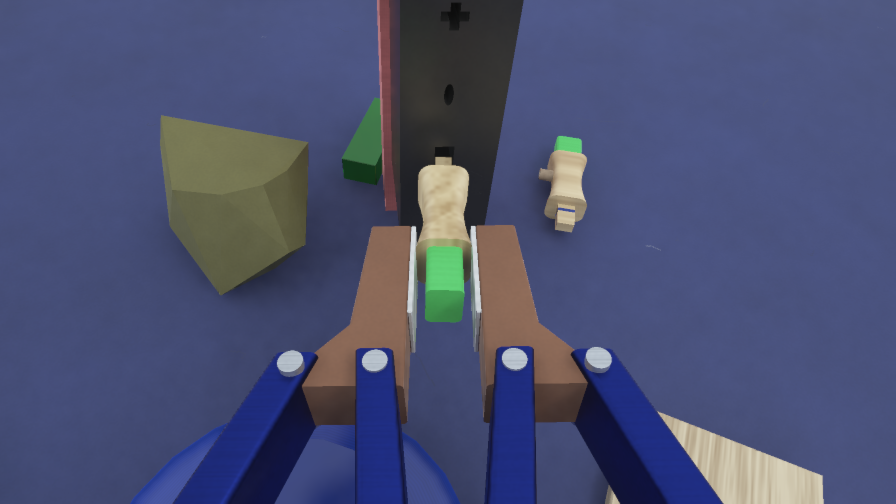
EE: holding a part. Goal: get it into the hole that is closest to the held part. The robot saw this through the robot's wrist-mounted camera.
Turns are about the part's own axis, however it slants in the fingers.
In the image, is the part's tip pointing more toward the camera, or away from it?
away

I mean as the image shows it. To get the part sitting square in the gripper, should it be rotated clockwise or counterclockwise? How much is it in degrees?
counterclockwise, 2.8 degrees
